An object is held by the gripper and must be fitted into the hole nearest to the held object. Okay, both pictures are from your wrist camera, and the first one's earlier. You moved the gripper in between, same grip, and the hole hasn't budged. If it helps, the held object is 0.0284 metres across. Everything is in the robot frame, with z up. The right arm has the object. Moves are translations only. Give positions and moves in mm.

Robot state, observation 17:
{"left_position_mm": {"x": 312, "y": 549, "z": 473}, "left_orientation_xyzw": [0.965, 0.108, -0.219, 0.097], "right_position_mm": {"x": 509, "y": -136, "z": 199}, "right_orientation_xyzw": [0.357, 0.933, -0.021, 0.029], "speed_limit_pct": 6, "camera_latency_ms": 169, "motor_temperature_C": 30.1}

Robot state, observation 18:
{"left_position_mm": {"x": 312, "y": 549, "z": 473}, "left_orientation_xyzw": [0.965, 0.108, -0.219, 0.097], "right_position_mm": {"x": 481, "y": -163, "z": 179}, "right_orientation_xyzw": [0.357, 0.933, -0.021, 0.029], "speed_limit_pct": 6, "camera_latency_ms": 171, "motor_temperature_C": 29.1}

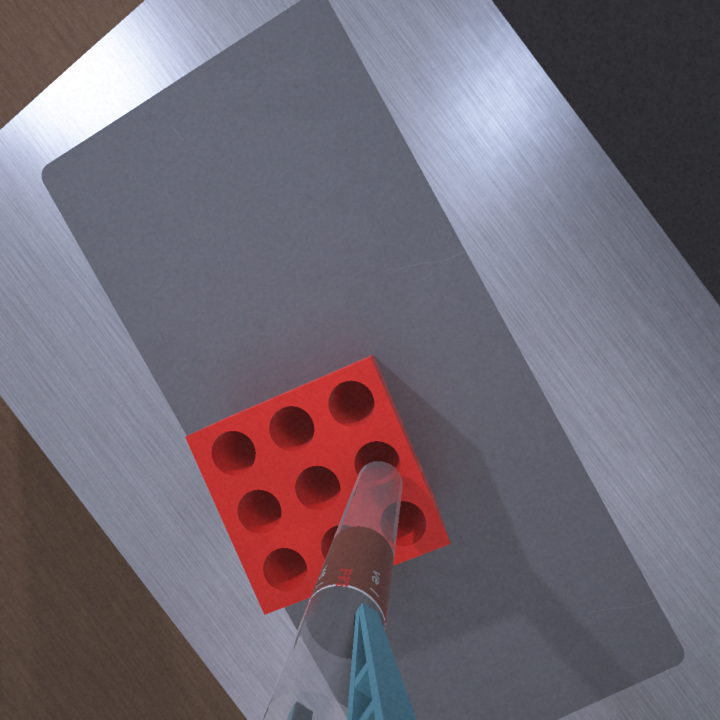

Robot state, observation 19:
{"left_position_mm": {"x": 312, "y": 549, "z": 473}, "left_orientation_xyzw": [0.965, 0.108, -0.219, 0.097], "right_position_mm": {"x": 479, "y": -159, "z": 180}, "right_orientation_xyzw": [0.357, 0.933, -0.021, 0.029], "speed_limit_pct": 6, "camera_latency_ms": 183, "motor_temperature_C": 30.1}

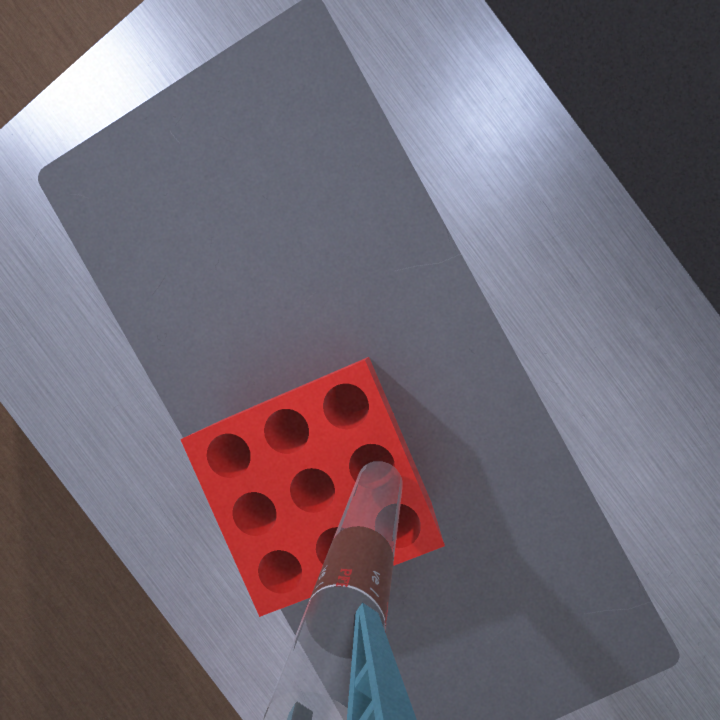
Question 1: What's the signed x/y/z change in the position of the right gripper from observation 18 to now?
{"x": -2, "y": 4, "z": 1}

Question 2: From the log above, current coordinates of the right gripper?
{"x": 479, "y": -159, "z": 180}
